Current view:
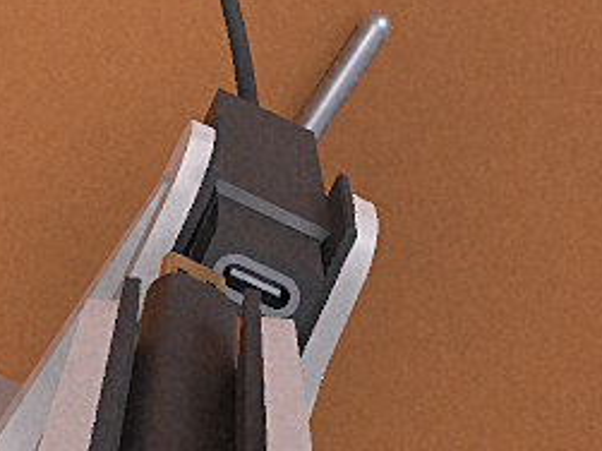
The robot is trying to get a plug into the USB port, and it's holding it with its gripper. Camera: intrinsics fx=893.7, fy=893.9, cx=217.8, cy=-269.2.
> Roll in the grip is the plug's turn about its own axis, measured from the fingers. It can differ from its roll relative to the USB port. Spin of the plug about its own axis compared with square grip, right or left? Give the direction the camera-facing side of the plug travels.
Right

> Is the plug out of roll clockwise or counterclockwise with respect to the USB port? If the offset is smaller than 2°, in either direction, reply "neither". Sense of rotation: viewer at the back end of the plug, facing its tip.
neither

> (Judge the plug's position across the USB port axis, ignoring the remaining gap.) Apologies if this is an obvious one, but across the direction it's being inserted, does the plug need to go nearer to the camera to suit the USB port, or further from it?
further

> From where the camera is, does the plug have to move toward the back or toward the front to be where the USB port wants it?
back

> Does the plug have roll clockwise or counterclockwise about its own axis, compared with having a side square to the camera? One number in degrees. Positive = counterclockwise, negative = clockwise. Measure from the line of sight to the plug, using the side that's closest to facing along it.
-20
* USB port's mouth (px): (255, 286)
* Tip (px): (193, 271)
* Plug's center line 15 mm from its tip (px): (186, 357)
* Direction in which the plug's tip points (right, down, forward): [0.03, 0.01, 1.00]
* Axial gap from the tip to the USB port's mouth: 4 mm
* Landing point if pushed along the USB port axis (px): (195, 254)
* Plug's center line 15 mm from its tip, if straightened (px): (186, 357)
